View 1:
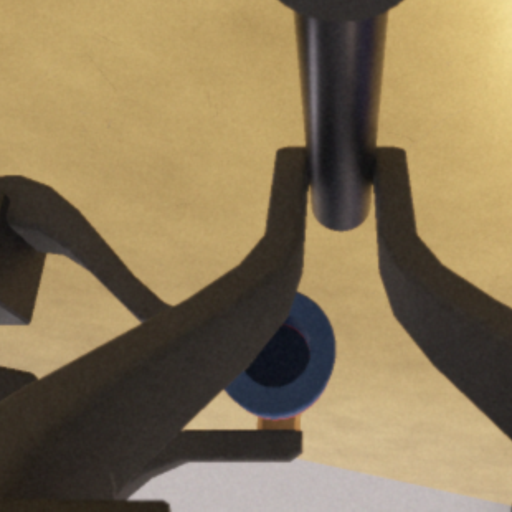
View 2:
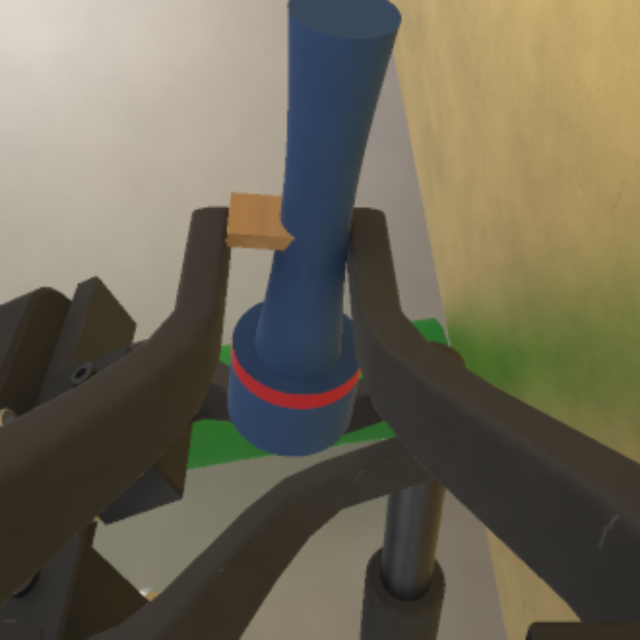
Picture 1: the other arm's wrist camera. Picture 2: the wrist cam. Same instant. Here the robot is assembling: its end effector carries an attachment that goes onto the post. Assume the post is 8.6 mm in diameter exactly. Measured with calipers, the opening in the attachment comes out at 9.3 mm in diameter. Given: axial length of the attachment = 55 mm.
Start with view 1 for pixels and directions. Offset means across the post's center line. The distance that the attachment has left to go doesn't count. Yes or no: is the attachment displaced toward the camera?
Yes
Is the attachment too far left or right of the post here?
left
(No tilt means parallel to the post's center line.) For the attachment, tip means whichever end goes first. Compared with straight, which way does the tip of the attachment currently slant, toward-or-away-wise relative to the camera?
Toward the camera
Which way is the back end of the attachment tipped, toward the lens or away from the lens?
Away from the lens
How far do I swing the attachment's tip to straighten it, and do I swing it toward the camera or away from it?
5°, away from the camera
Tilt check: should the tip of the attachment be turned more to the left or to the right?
left
